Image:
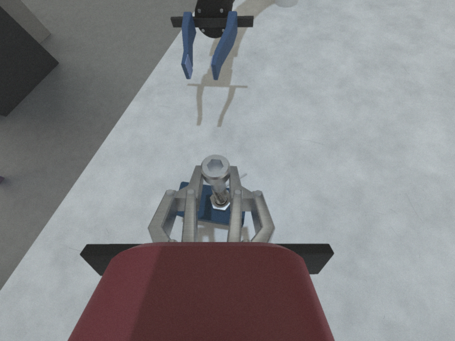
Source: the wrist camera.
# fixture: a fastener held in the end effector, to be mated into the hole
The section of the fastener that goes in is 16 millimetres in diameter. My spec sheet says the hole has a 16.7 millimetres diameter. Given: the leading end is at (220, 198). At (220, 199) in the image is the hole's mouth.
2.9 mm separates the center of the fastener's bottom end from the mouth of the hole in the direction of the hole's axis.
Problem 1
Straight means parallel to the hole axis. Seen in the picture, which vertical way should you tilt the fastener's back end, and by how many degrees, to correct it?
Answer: Down, 7°

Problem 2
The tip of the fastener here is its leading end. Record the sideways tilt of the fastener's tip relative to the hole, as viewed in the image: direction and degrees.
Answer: Left, 3°

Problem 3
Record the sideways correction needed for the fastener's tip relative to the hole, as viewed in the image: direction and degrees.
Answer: Right, 3°

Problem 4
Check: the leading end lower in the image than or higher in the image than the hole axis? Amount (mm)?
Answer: Higher, 0.3 mm
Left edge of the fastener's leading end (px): (214, 198)
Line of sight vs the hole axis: 13°
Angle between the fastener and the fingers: 65°
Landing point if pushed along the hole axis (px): (220, 198)
